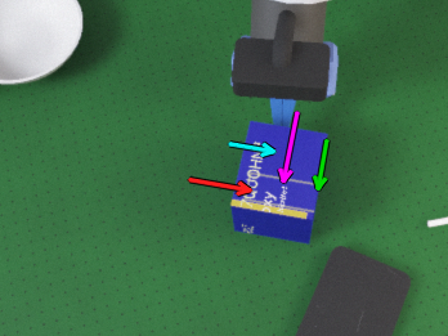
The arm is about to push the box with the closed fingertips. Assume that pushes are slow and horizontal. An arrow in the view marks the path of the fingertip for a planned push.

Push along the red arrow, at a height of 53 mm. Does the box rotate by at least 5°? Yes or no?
Yes
